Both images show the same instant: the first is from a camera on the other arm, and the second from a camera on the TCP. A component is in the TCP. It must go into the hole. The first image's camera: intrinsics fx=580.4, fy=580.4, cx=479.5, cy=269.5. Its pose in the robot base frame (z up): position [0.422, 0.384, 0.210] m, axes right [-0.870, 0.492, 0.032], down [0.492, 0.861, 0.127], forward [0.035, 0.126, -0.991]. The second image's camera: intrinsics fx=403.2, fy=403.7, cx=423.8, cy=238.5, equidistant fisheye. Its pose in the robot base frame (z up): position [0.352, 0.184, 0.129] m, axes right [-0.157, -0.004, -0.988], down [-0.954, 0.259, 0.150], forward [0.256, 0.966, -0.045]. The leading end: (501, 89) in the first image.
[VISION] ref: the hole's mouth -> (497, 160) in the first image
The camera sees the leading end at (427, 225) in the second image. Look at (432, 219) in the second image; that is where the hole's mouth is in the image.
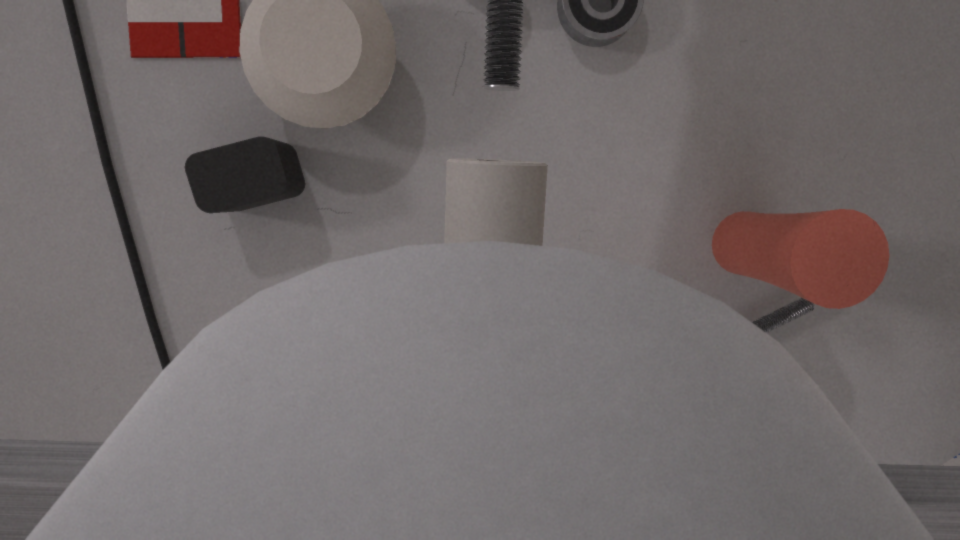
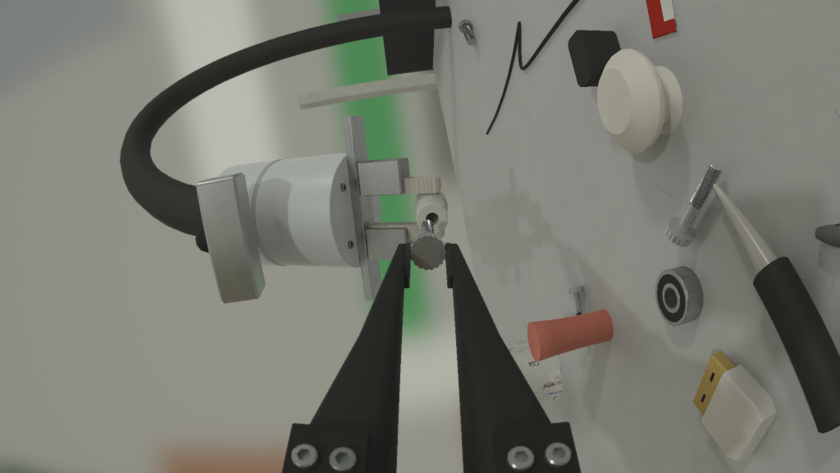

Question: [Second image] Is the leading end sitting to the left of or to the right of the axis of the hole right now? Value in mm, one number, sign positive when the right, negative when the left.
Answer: -2.6

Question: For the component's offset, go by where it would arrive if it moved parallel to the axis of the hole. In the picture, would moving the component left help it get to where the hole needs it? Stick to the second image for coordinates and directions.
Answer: No

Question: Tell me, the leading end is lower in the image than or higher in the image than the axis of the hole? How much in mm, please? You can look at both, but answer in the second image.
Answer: Lower, 0.3 mm
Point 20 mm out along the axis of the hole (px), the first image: (503, 30)
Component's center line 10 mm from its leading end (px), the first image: (504, 20)
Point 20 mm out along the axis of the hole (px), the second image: (433, 229)
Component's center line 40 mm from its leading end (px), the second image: (428, 251)
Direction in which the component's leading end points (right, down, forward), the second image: [0.00, -0.29, 0.96]
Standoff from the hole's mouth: 11.0 mm
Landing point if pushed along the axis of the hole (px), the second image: (427, 219)
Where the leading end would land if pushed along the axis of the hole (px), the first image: (498, 161)
